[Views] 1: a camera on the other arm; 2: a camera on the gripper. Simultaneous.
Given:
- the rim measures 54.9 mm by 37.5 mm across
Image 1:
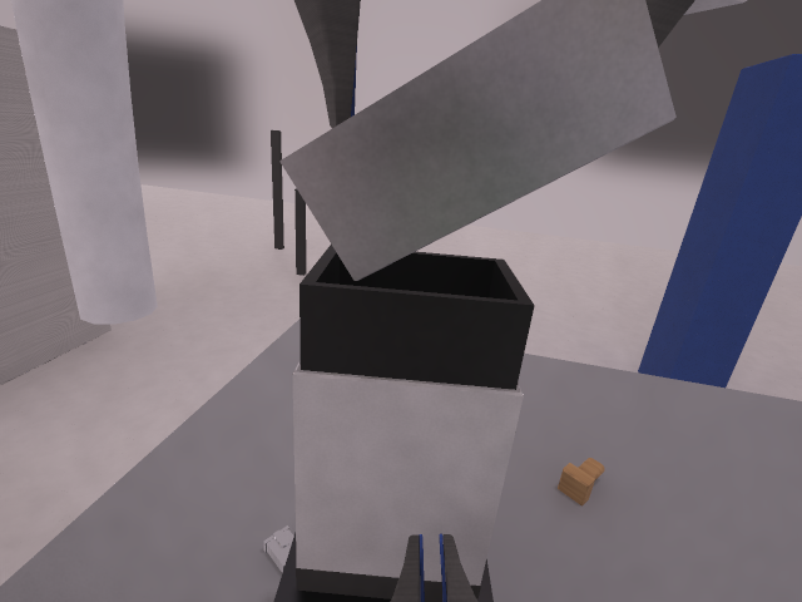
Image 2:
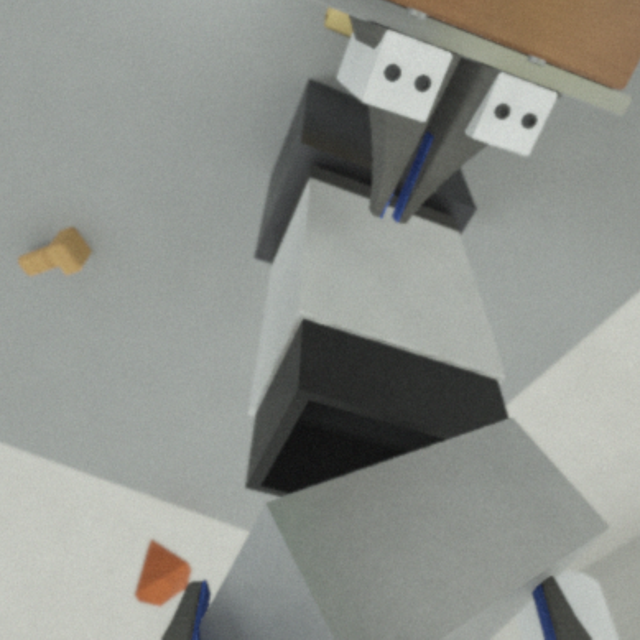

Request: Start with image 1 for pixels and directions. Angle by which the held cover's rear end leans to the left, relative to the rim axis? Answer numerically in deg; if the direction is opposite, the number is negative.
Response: 33

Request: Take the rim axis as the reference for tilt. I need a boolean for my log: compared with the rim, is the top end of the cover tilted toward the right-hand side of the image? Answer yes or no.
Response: no
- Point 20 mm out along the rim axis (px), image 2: [384, 554]
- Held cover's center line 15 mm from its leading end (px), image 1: [453, 122]
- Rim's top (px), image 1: [417, 269]
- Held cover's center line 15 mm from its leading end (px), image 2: [410, 599]
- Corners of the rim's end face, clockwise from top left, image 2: [297, 388], [520, 453], [443, 538], [244, 488]

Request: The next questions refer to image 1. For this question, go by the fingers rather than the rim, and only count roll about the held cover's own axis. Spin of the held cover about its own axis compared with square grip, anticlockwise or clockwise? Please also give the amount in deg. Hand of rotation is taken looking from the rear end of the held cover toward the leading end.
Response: Clockwise, 29 degrees

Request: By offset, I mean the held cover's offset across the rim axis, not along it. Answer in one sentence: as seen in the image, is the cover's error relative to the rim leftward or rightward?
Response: Its error is rightward.

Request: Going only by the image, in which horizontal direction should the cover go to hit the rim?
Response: Leftward
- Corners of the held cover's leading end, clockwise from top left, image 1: [375, 228], [582, 117], [676, 119], [355, 282]
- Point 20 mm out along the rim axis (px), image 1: [424, 195]
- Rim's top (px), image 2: [378, 471]
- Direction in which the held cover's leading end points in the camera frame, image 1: [0.48, 0.81, 0.34]
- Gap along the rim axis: 24.7 mm
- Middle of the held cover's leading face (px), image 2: [362, 520]

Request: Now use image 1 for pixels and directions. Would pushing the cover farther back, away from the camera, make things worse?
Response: No
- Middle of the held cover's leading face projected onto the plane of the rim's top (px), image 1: [467, 295]

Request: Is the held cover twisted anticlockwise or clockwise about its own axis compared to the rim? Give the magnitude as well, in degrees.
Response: 0 degrees
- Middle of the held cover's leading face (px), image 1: [483, 188]

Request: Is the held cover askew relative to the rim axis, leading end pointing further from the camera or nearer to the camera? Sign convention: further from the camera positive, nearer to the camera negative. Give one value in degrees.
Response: 5

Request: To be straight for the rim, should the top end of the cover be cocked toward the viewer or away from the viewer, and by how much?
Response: Away from the viewer, 5°
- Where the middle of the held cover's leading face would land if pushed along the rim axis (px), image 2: [358, 415]

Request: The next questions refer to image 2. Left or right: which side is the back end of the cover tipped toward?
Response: Right

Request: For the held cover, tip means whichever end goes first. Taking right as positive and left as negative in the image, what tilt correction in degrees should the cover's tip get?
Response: 30°

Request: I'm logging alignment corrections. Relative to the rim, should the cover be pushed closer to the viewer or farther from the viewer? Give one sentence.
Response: It should be pushed farther from the viewer.
